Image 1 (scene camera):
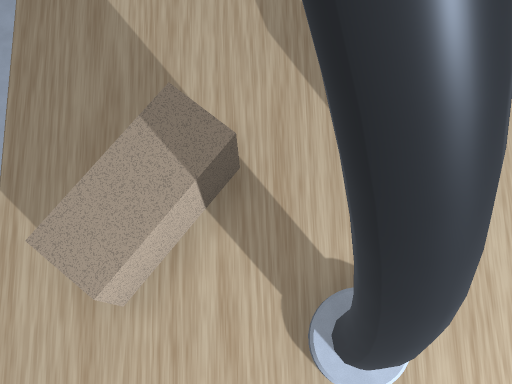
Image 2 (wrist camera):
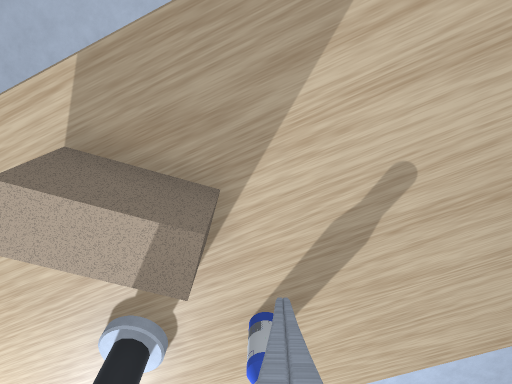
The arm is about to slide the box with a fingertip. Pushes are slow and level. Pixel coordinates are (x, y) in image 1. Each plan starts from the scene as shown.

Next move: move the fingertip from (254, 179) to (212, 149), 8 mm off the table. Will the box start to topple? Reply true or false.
false

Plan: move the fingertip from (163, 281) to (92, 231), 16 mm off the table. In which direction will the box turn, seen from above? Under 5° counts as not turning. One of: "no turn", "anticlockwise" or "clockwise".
clockwise

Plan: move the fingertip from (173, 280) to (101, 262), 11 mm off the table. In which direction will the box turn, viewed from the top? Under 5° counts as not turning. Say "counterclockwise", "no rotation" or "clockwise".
clockwise
